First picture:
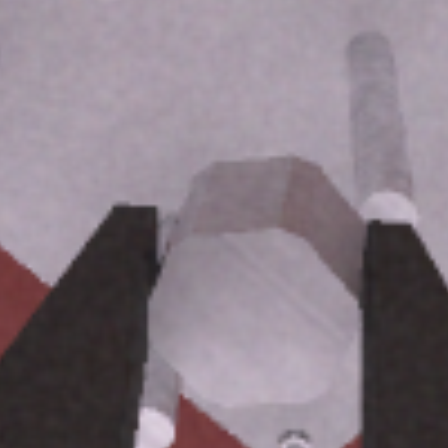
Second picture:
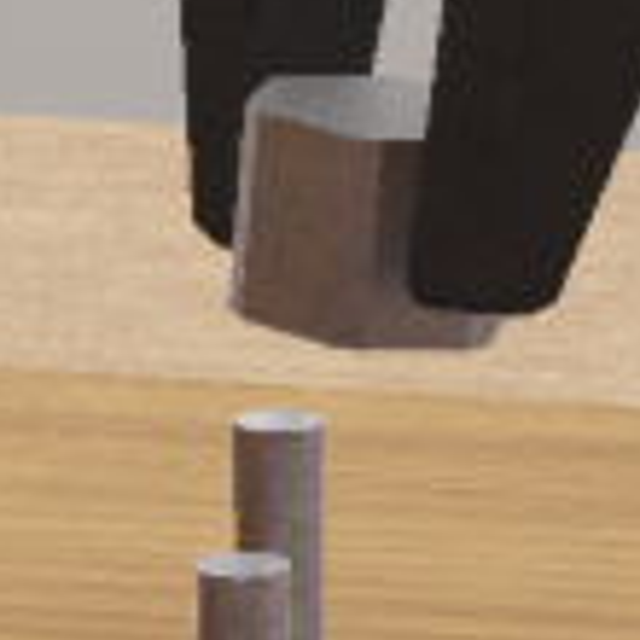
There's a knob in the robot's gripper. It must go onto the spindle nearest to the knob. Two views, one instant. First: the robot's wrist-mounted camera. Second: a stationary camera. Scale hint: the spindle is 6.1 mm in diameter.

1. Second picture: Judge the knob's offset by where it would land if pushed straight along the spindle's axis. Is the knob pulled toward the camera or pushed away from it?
pulled
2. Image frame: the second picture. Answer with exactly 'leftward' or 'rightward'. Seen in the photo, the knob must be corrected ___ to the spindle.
leftward
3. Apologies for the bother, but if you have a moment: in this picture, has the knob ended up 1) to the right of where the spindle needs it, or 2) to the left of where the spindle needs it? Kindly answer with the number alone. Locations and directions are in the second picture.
1
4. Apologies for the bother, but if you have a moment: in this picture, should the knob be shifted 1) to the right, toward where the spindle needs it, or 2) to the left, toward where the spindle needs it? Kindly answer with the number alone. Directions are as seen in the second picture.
2
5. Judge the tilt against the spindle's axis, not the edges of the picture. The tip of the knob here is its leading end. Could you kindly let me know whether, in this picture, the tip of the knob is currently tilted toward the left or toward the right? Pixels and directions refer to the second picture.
The tip is tilted toward the left.
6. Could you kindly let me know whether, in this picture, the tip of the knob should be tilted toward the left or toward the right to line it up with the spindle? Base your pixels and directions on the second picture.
The tip should be tilted toward the right.
